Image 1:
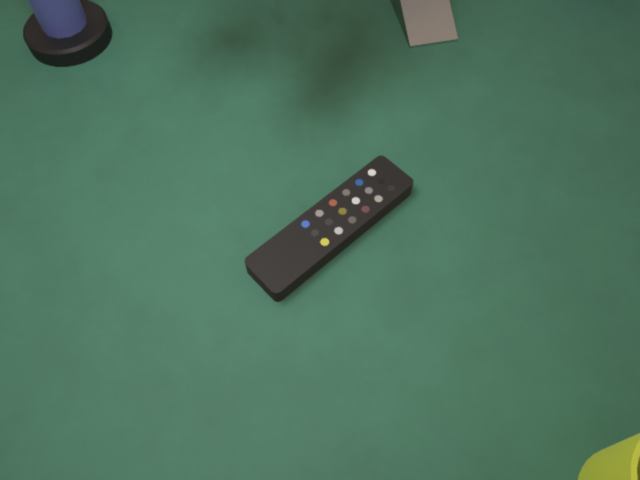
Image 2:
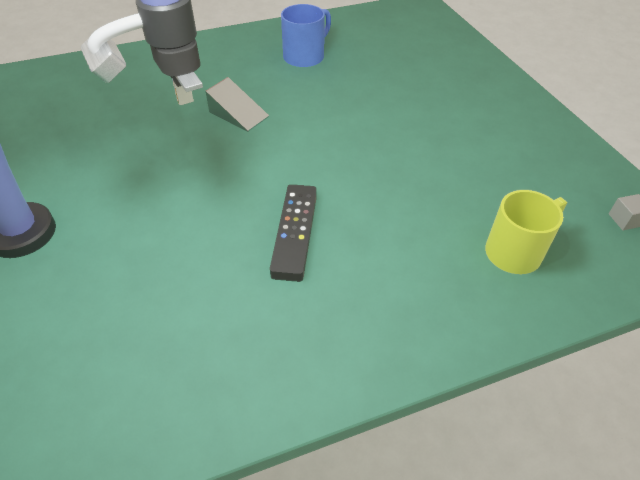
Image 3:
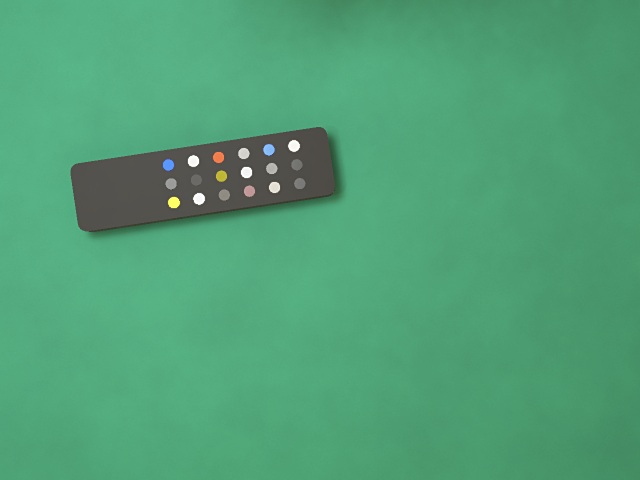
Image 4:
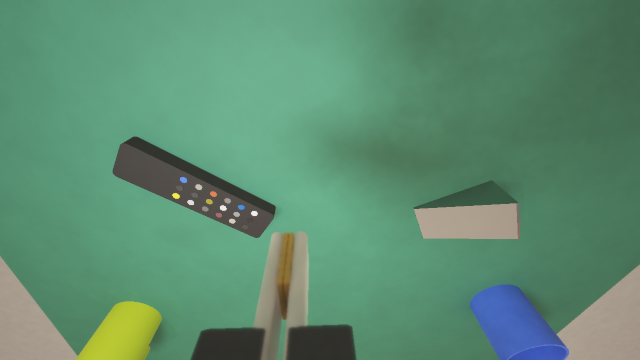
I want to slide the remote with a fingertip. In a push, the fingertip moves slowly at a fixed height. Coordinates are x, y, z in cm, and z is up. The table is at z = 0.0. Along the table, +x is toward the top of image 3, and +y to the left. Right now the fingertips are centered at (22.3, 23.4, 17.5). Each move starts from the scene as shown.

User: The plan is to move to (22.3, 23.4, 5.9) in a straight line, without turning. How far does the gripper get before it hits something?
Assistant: All the way

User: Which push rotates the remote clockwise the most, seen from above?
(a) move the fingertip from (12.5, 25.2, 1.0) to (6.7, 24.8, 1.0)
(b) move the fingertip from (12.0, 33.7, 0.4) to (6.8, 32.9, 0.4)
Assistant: (a)

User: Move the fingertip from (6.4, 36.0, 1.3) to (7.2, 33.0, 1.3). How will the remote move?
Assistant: It slides along with almost no turn.
